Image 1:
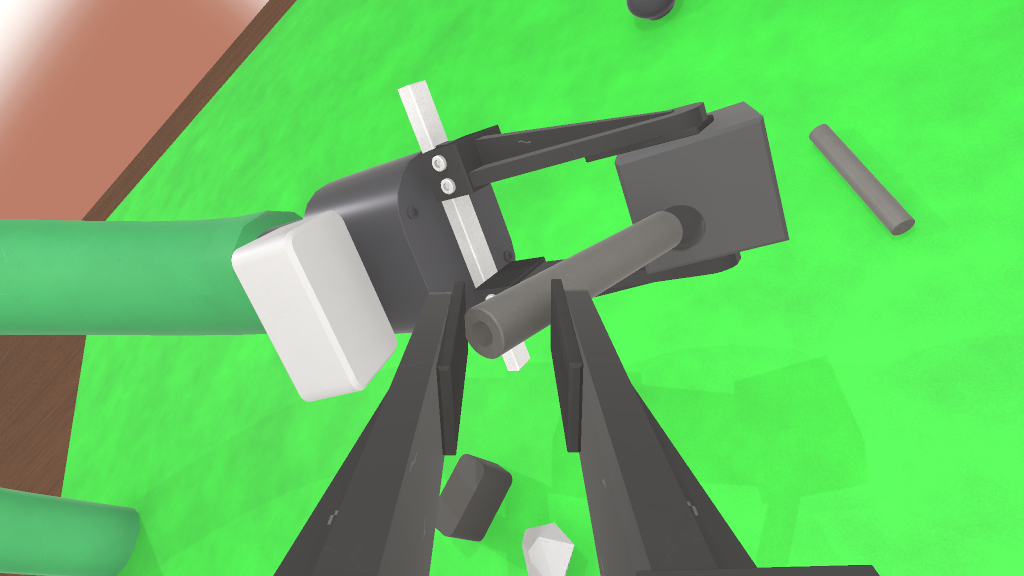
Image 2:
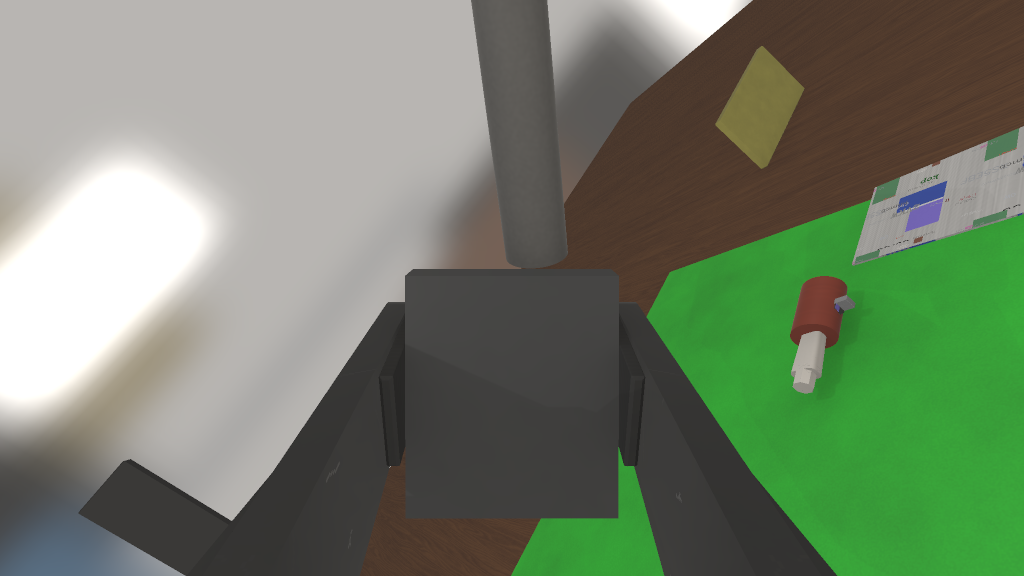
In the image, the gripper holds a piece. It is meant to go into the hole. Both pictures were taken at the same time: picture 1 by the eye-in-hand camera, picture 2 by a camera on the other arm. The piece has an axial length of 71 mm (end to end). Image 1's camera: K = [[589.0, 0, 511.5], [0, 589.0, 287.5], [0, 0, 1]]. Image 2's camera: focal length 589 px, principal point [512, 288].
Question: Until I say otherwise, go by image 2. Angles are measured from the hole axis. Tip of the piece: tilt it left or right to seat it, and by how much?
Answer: Left by 5°
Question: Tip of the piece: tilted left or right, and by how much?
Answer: Right by 5°
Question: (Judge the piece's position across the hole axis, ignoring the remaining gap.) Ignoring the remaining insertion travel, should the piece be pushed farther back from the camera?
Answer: Yes.
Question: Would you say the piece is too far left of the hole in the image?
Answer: Yes
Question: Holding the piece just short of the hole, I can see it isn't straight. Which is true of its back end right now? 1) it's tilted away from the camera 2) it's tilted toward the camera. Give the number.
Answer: 2
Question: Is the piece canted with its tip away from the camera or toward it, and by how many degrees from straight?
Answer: Tip away from the camera, 27°
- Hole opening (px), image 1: [680, 228]
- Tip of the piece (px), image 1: [664, 230]
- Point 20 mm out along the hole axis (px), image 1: [682, 252]
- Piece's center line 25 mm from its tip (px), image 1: [614, 258]
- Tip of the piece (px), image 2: [536, 254]
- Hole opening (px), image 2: [544, 270]
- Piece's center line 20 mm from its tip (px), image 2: [523, 136]
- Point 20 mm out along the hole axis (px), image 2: [544, 155]
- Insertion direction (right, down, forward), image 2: [0.00, 1.00, 0.02]
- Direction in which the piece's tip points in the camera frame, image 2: [0.12, 0.88, 0.46]
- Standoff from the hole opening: 3 mm
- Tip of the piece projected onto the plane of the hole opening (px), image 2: [536, 269]
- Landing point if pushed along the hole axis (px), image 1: [664, 227]
